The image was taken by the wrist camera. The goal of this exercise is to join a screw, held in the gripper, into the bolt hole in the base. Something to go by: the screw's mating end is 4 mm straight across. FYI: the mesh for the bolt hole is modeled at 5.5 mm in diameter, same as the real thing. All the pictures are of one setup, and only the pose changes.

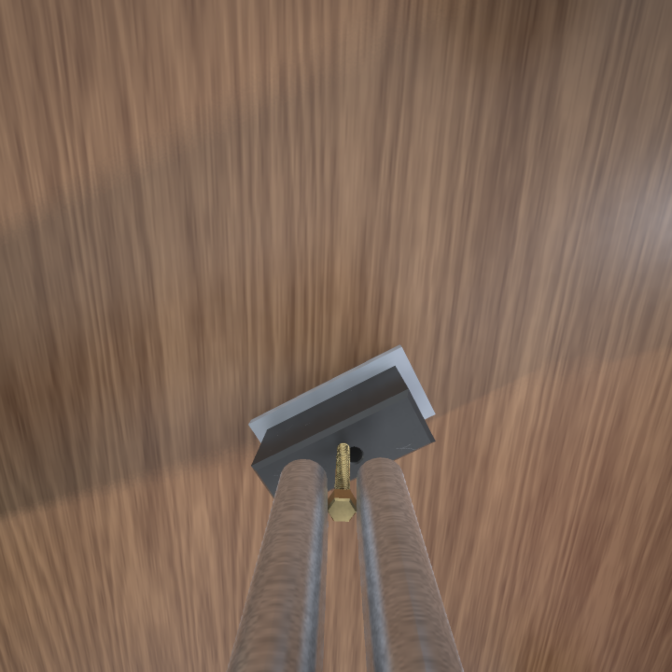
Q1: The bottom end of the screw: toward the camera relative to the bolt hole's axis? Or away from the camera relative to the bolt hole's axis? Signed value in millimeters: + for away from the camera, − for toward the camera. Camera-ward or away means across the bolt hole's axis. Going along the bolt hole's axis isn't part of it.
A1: -2.8
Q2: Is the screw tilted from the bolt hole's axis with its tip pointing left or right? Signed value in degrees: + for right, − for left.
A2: 2
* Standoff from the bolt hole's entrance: 0.2 mm

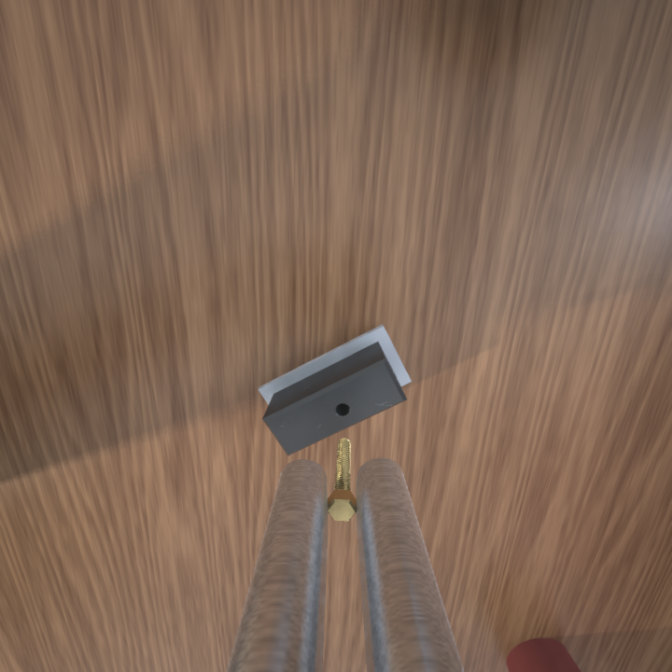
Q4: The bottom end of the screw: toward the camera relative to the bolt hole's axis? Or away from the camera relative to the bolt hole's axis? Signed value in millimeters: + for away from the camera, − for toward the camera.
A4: -4.2
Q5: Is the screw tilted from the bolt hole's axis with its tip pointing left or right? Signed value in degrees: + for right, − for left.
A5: 3
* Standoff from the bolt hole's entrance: 26.5 mm

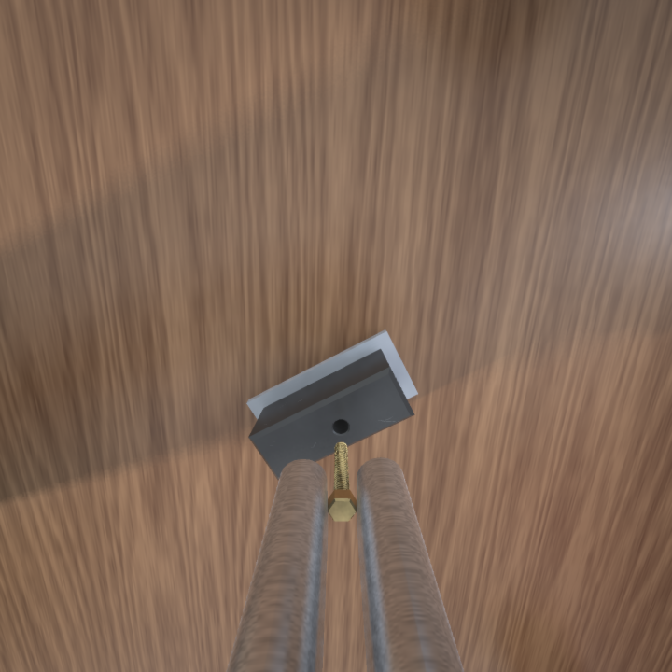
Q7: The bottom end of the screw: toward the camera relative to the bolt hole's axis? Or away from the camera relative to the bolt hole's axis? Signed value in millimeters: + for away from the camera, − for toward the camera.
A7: 0.0
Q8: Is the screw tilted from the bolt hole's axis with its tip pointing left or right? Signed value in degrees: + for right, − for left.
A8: 0
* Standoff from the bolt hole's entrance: 11.4 mm

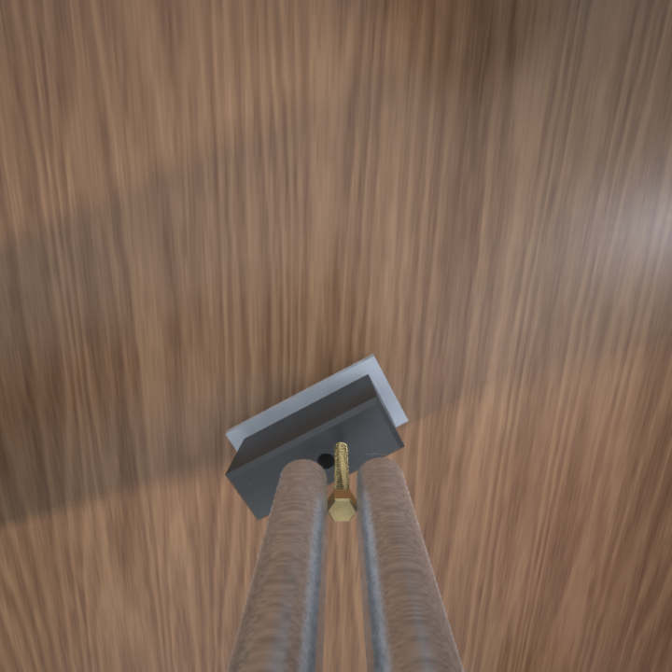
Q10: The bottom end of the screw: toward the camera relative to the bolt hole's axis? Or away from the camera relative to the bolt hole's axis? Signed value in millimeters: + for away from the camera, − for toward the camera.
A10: -6.6
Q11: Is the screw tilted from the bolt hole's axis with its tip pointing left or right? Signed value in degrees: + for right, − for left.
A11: 2
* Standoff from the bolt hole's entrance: 2.7 mm

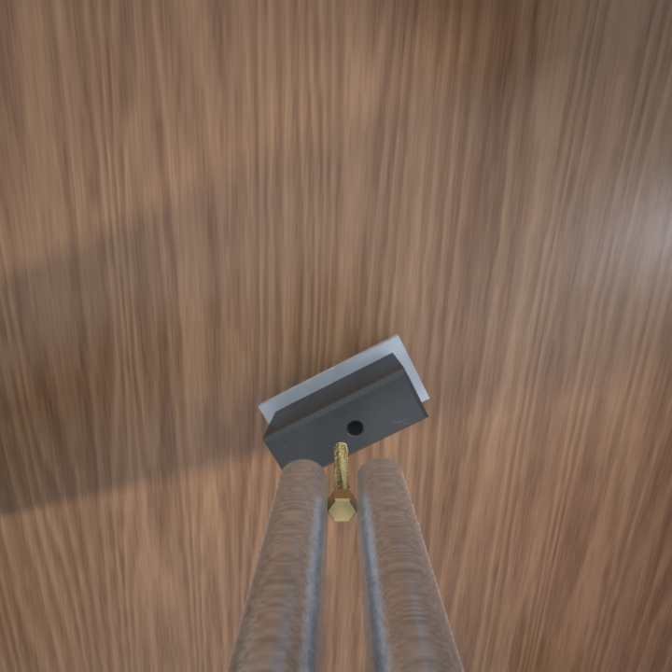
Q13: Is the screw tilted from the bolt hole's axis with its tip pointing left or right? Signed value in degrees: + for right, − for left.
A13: 0
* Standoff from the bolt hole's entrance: 11.4 mm

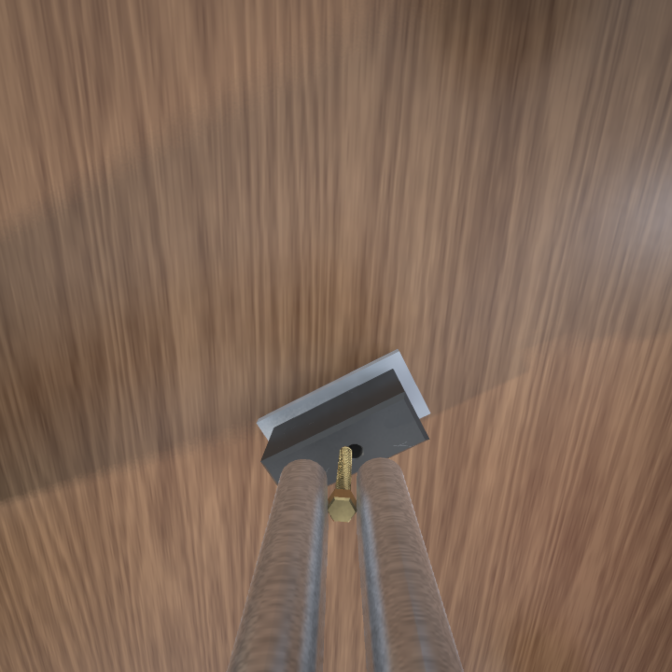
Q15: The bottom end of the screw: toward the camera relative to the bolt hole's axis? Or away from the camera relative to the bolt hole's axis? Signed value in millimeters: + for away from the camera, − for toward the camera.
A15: -5.9
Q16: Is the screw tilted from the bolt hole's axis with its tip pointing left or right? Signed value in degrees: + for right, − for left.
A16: 3
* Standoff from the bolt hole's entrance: 8.0 mm

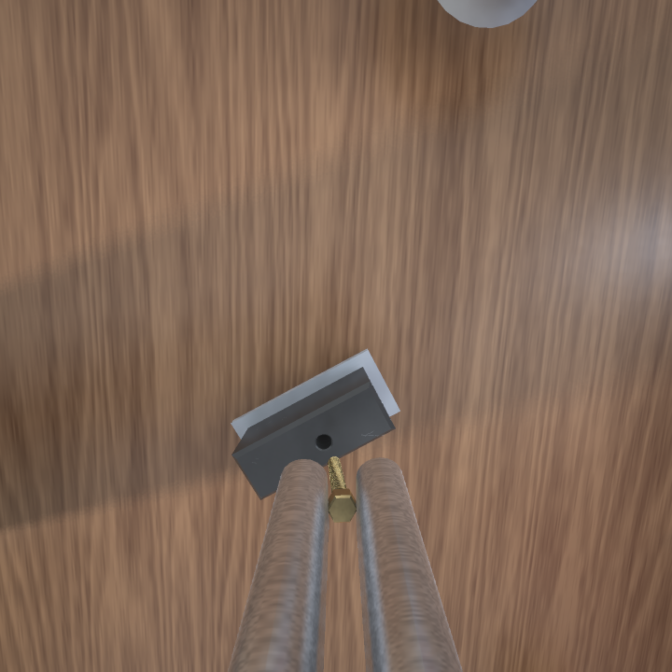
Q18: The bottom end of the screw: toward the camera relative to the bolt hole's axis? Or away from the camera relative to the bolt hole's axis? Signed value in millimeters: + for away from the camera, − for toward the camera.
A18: 0.0
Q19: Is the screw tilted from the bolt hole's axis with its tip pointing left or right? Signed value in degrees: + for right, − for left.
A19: -4
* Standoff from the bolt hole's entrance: 12.9 mm

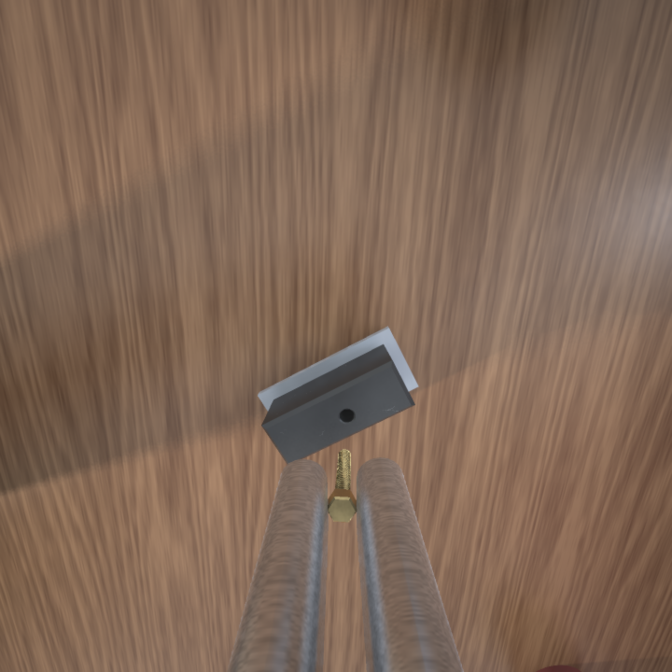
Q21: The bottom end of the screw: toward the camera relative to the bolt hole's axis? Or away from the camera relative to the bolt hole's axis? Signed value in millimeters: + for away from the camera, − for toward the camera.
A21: 1.9
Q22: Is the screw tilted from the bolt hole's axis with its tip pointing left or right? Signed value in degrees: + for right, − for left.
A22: 2
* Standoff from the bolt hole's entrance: 20.0 mm
